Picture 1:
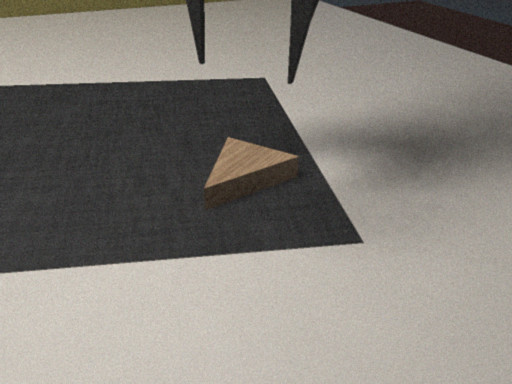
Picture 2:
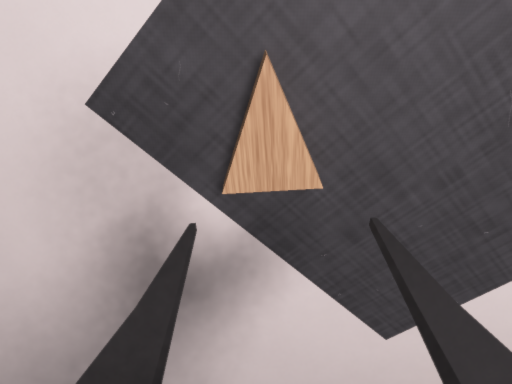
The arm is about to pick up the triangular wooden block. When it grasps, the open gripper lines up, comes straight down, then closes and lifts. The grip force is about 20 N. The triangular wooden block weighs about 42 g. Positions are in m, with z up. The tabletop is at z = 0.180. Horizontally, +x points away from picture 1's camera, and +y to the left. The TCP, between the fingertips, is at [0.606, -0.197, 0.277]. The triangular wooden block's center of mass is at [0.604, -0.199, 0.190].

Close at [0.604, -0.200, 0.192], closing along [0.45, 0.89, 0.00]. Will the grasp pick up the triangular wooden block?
Yes
